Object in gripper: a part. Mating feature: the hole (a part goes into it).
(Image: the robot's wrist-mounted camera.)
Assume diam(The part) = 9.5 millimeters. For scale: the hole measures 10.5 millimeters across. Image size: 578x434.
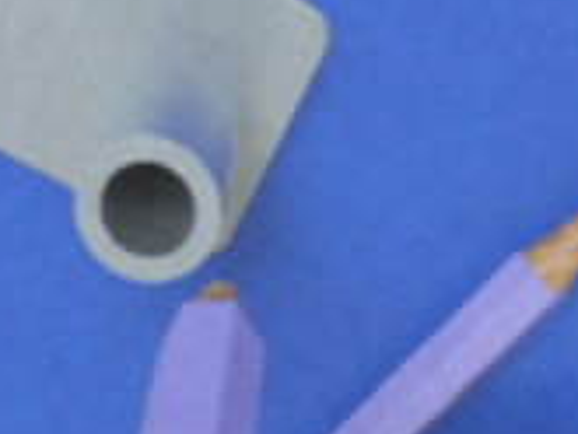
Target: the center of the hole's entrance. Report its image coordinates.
(147, 210)

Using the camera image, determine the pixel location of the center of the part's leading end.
(224, 278)

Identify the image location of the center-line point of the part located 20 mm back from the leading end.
(211, 354)

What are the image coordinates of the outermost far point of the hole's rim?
(137, 256)

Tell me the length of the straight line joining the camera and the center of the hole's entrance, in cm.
20.8 cm

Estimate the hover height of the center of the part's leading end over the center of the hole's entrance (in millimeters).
20

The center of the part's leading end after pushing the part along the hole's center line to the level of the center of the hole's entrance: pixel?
(235, 216)

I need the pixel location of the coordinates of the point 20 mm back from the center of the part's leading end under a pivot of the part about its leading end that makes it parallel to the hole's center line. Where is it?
(211, 354)

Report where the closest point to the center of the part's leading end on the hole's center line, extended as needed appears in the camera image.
(129, 272)

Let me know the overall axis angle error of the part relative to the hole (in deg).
0.0
